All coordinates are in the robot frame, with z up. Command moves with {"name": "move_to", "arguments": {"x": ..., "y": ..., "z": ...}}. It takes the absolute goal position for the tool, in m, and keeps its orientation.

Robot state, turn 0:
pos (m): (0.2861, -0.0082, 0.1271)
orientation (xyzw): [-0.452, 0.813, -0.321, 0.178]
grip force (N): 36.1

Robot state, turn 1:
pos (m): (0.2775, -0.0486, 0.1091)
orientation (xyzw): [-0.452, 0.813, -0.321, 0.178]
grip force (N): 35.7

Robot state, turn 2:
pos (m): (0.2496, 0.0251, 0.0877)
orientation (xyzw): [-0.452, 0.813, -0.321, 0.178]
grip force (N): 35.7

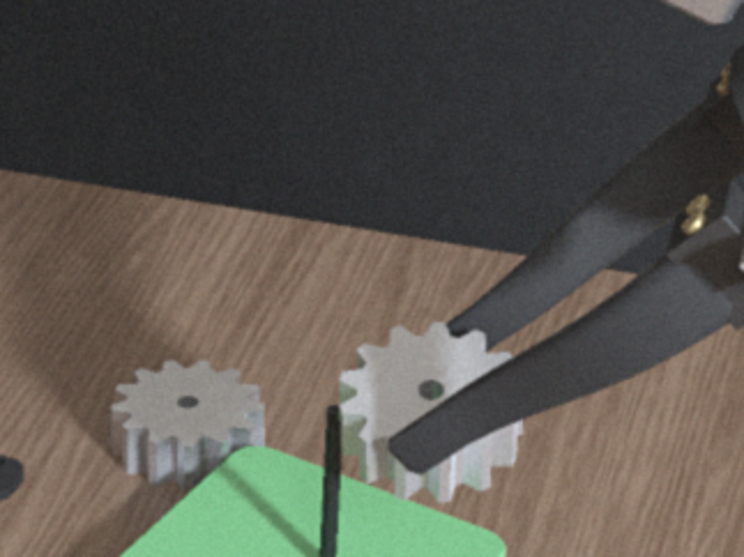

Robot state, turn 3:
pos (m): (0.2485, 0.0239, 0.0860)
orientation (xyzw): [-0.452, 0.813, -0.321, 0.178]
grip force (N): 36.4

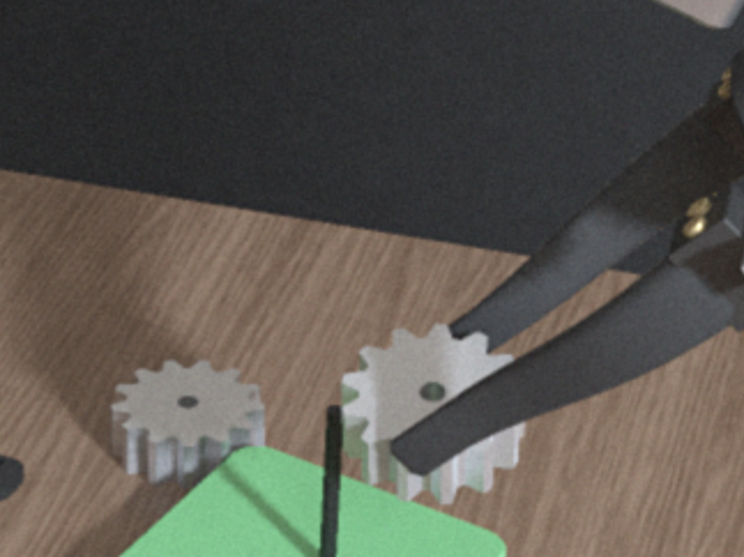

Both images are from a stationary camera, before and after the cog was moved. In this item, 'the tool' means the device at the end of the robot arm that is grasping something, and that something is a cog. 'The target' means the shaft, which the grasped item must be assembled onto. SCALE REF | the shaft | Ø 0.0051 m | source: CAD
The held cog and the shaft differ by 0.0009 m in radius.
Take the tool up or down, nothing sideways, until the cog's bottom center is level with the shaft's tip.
{"name": "move_to", "arguments": {"x": 0.2485, "y": 0.0239, "z": 0.0795}}

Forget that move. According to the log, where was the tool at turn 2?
(0.2496, 0.0251, 0.0877)
